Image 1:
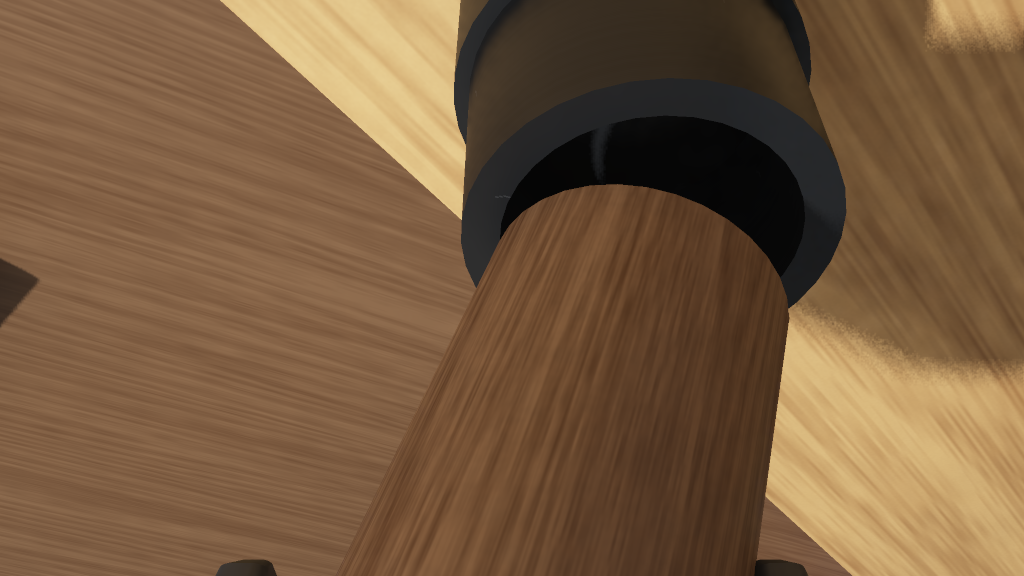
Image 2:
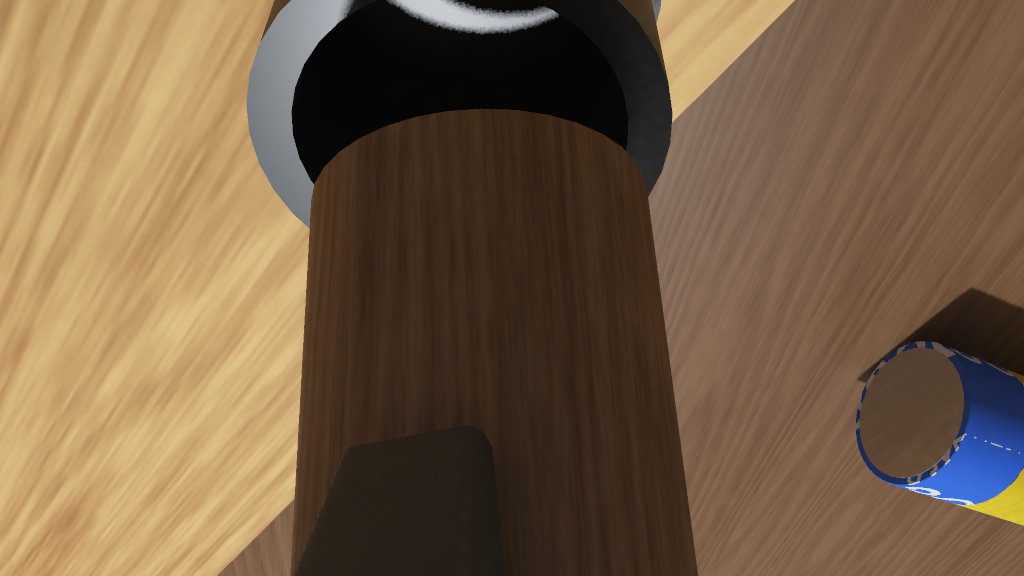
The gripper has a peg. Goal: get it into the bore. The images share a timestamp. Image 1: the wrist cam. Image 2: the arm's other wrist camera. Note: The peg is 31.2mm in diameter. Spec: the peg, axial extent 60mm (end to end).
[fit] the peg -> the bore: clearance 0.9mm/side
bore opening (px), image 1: [650, 239]
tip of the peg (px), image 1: [633, 306]
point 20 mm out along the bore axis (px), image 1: [671, 384]
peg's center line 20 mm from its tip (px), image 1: [587, 457]
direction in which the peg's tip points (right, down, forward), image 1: [0.30, -0.66, 0.69]
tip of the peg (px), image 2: [480, 211]
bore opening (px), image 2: [460, 139]
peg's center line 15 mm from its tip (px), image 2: [486, 359]
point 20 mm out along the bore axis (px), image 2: [452, 284]
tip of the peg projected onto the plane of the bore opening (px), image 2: [482, 154]
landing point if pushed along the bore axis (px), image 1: [627, 249]

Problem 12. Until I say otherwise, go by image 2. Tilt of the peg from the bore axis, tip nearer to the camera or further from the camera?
nearer

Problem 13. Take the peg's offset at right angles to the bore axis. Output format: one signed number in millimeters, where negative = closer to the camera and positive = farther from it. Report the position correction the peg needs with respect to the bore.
-1.7

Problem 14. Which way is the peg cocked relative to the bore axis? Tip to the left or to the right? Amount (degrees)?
left, 4°

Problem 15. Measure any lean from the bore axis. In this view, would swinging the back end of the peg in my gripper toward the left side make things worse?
No
